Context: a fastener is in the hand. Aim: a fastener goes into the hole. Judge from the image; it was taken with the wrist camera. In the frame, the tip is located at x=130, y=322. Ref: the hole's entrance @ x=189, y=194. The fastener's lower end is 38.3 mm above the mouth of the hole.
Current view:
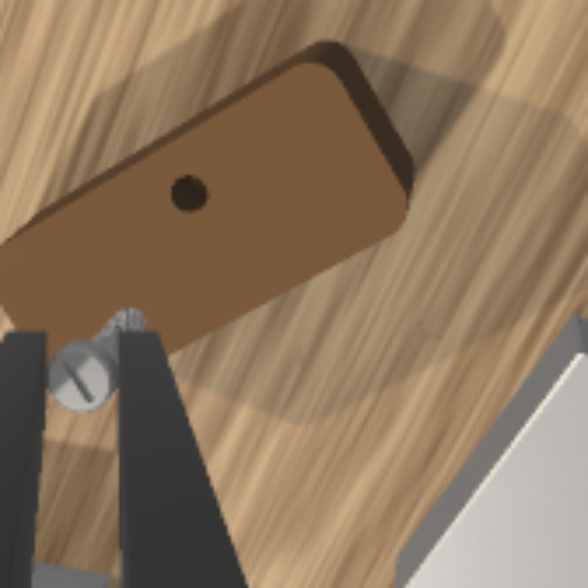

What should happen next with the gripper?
Shift the fastener 6.8 mm up in the image. Then slide it straight in.
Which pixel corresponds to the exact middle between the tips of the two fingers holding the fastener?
x=82, y=359
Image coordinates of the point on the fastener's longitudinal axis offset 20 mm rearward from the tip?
x=84, y=374
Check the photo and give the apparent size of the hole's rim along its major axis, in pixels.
38 px
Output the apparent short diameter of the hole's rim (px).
36 px
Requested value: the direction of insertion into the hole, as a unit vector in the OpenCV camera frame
[0.22, -0.36, 0.91]
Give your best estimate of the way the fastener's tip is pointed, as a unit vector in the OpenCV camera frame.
[0.24, -0.33, 0.91]
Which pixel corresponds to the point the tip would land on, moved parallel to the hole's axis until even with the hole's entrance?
x=188, y=239
